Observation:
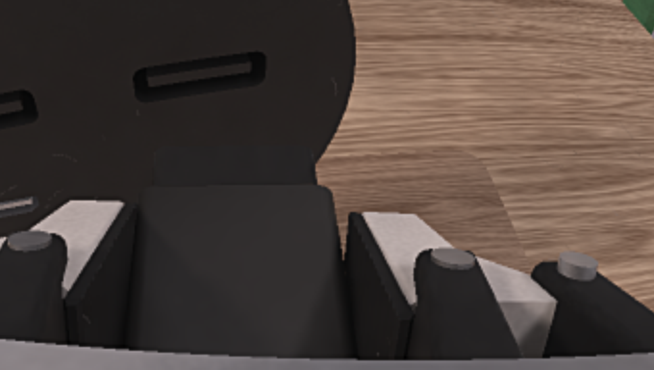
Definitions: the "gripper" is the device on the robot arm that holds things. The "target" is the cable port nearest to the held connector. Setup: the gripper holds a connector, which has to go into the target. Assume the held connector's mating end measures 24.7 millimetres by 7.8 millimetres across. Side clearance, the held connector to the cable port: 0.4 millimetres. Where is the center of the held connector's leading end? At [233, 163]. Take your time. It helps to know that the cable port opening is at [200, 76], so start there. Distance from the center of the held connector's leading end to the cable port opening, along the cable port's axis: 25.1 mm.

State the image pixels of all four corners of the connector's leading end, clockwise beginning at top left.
[153, 145], [314, 144], [308, 180], [157, 180]

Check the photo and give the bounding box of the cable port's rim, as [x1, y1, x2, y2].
[131, 50, 267, 104]

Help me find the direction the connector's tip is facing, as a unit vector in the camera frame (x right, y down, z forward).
[-0.01, -0.76, 0.65]

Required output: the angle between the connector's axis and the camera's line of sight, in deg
44.3

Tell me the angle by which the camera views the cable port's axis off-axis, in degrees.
40.3

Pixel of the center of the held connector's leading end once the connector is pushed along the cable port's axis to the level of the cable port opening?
[201, 66]

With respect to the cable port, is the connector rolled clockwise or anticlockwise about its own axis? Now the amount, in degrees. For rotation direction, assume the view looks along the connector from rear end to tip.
0.4° clockwise

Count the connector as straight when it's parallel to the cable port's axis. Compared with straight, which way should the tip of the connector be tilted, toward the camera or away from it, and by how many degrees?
Toward the camera, 5.7°

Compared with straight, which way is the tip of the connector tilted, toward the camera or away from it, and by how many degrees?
Away from the camera, 5.7°

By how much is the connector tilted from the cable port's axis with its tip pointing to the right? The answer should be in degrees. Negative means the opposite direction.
11.5

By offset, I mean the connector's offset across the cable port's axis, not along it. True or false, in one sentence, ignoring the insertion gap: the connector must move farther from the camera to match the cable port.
True, it must move farther from the camera.

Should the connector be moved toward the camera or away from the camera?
away from the camera

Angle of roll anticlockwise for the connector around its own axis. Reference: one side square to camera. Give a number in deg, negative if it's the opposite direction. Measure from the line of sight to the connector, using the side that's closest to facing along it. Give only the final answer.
-2.1
